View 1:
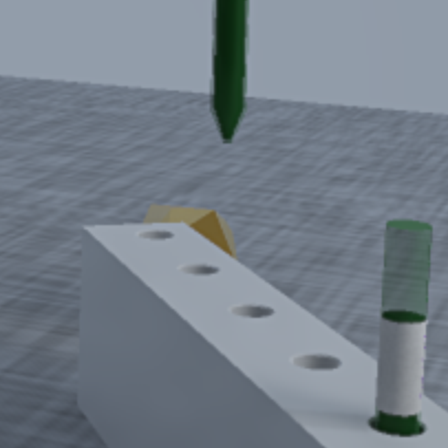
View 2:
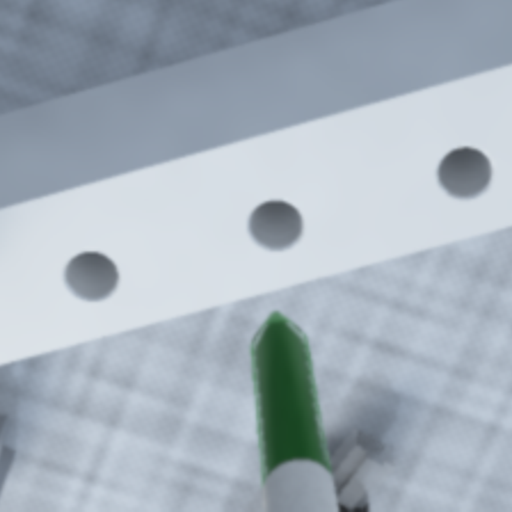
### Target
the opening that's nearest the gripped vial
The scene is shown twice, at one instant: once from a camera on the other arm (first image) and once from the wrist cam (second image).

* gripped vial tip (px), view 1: [227, 142]
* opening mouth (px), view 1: [251, 310]
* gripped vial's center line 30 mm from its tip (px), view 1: [231, 12]
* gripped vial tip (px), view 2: [275, 316]
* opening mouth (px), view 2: [275, 225]
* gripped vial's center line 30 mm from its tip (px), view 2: [294, 462]
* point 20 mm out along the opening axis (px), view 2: [272, 286]
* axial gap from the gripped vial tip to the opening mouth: 39 mm
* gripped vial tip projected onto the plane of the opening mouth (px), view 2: [282, 190]
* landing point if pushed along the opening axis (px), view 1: [220, 307]

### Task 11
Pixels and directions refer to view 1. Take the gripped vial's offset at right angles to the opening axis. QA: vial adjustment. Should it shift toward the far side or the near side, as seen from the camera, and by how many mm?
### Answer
Near side, 1 mm

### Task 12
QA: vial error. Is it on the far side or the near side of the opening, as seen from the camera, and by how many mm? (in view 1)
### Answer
Far side, 1 mm

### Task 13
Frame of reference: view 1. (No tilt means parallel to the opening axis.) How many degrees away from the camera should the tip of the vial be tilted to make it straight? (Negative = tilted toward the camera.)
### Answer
6°

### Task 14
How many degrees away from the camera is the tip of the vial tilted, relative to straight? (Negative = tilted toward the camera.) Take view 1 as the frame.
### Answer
-6°
